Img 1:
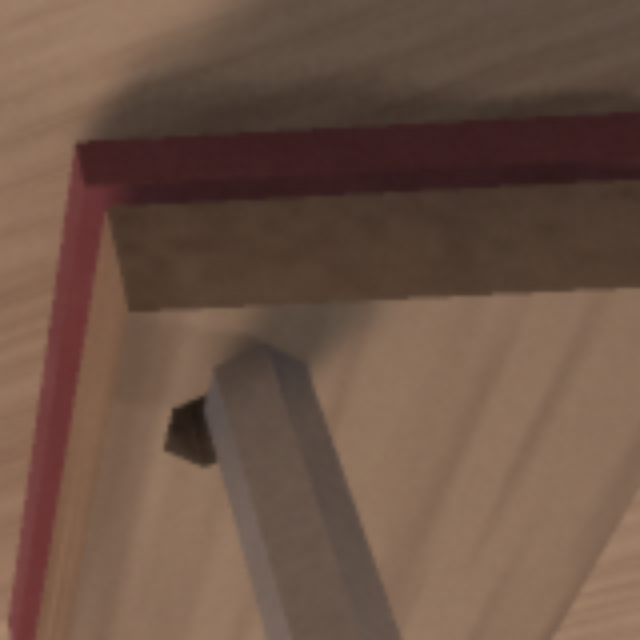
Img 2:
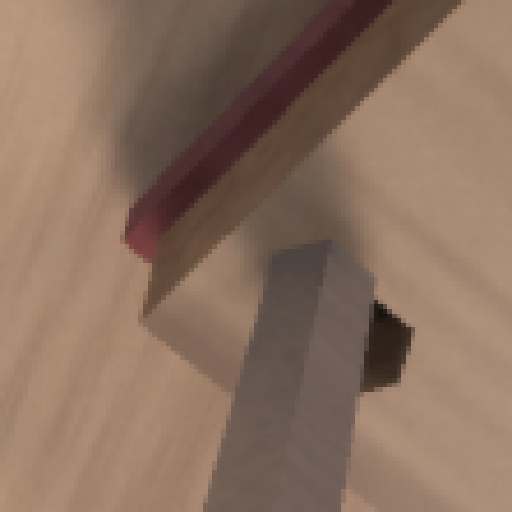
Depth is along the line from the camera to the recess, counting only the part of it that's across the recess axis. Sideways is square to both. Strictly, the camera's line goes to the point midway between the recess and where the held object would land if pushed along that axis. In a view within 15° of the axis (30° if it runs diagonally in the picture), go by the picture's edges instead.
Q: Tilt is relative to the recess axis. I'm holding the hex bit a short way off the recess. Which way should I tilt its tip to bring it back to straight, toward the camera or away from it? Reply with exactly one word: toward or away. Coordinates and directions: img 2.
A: toward
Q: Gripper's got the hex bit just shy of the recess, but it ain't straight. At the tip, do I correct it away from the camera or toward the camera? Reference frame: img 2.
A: Toward
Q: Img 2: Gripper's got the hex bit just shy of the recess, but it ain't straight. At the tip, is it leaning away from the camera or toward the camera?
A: Away
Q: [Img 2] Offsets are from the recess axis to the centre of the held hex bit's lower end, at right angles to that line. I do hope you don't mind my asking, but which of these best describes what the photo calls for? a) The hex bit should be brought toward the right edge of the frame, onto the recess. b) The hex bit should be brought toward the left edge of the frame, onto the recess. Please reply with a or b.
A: a
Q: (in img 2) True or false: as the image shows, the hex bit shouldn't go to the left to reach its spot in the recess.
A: True
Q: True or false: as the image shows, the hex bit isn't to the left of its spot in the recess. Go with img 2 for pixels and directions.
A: False
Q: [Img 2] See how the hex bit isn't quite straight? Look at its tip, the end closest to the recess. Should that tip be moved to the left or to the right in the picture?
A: Left
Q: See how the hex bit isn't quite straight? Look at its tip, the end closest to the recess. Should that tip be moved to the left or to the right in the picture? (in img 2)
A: Left
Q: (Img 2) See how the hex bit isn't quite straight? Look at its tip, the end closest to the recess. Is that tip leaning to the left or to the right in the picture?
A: Right
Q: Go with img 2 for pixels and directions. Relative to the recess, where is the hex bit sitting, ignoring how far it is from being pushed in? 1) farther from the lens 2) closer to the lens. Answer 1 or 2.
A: 2
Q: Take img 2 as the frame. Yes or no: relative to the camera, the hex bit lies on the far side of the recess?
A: No
